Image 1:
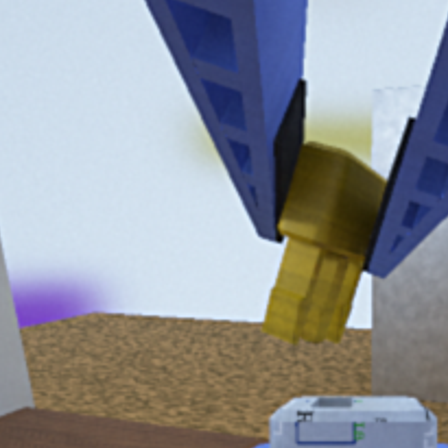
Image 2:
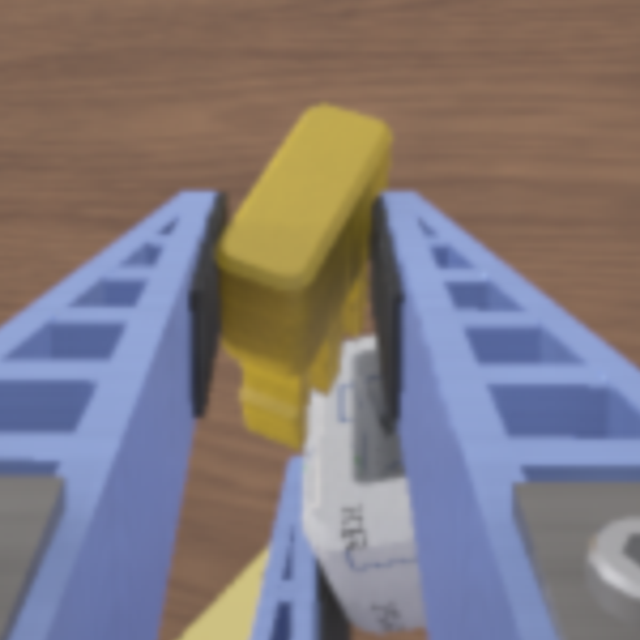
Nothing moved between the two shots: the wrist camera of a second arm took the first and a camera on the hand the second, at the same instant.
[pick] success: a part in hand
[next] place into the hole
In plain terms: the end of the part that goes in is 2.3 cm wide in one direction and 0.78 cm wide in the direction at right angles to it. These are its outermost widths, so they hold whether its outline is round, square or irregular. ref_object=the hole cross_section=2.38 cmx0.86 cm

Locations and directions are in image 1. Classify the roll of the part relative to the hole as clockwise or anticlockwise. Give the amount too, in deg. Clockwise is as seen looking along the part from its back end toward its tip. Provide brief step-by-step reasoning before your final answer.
Across its tip, its midline runs from [288, 331] to [318, 343]
Matched to the hole, that would run from [285, 331] to [320, 343]
So it's rolled about 24° clockwise
=> Clockwise, 24°
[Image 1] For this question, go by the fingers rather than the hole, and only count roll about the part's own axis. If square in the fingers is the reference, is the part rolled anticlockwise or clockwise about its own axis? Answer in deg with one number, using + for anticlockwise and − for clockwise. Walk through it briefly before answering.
Across its tip, its midline runs from [288, 331] to [318, 343]
Square in the fingers, that would run from [285, 331] to [320, 343]
So it's rolled about 24° clockwise
=> -24
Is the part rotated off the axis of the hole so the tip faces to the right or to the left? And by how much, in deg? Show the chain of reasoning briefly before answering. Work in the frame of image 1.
Tip at [303, 337]
30 mm back along its center line: [346, 194]
If it were straight, that would be at [302, 192]
The difference has a component of 44.3 px to the right
At about 4.97 px/mm, that's 44.3 / 4.97 = 8.9 mm
Its back end leans asin(8.9 / 30) = 17° that way, so its tip points to the left
=> Left, 17°
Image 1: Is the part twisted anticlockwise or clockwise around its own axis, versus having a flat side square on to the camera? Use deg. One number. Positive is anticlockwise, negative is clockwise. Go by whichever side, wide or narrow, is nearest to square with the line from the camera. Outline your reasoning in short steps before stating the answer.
Across its tip, its midline runs from [288, 331] to [318, 343]
Square to the camera, that would run from [285, 332] to [320, 343]
So it's rolled about 29° clockwise
=> -29
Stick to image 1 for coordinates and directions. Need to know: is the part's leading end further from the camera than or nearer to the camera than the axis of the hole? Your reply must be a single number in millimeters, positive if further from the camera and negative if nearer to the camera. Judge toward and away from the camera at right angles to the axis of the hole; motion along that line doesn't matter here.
-4.3
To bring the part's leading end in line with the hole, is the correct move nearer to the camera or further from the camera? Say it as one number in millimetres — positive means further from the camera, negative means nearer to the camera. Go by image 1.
4.3
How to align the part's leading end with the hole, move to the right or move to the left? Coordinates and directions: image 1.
Right
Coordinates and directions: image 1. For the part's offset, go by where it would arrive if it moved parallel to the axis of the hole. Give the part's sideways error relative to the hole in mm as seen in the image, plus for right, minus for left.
-6.4 mm
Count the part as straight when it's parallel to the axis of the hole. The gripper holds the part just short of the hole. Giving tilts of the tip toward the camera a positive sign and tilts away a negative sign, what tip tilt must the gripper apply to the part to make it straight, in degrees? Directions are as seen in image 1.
+11°
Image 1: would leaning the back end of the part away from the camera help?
yes
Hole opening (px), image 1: [333, 402]
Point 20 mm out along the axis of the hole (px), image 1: [333, 311]
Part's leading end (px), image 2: [307, 374]
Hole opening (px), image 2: [381, 410]
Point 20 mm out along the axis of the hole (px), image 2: [339, 307]
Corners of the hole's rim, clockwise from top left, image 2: [350, 353], [406, 342], [416, 475], [352, 487]
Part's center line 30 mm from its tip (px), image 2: [307, 218]
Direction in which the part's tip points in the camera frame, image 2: [0.01, 0.74, 0.67]
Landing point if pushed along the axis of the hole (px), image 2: [339, 445]
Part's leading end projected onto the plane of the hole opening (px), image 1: [303, 404]
